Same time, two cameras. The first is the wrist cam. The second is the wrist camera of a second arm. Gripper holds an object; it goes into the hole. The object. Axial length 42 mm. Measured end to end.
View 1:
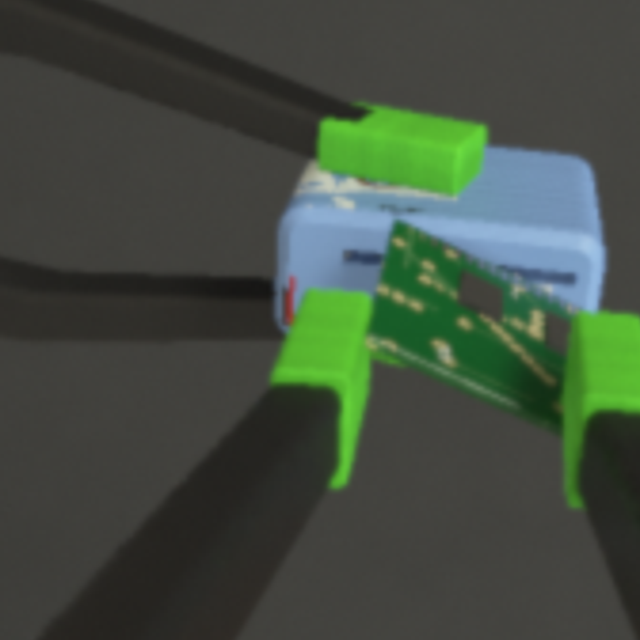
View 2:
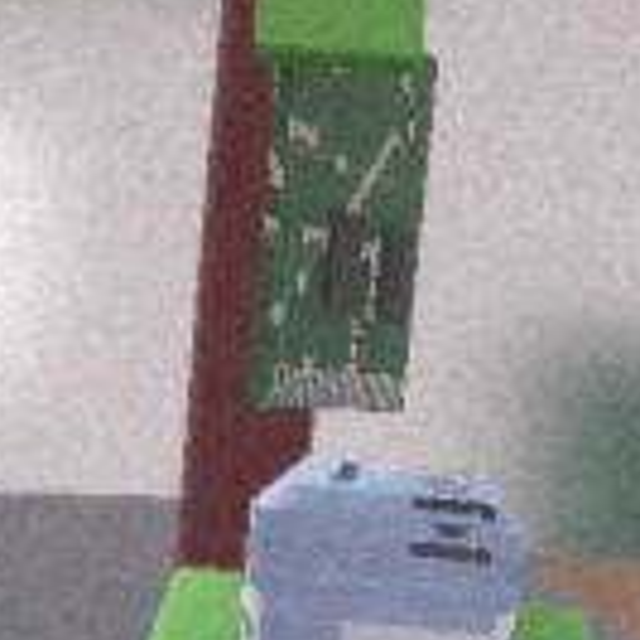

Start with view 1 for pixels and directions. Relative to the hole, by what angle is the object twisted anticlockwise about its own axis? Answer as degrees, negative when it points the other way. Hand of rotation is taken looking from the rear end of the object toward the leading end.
-22
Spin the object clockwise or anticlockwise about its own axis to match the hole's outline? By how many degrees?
Anticlockwise, 22 deg
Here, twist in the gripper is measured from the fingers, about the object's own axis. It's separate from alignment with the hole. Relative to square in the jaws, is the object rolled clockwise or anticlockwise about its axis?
Clockwise
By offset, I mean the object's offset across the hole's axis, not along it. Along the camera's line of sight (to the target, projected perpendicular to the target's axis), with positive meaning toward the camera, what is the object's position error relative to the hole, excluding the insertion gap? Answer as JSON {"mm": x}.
{"mm": 2.2}
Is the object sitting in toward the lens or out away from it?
in
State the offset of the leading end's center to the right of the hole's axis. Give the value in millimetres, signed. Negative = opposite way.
6.4
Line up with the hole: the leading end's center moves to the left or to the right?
Left
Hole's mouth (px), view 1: (459, 267)
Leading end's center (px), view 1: (500, 272)
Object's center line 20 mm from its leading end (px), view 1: (498, 328)
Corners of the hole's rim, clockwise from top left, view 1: (342, 249), (577, 273), (575, 286), (341, 262)
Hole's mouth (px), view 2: (346, 470)
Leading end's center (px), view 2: (331, 409)
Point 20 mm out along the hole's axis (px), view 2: (366, 275)
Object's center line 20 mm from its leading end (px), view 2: (350, 220)
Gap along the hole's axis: 6.0 mm
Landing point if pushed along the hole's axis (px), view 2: (326, 465)
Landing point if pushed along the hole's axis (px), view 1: (500, 258)
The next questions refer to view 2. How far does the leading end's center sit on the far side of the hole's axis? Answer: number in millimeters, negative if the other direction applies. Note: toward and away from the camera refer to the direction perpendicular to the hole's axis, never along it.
6.4
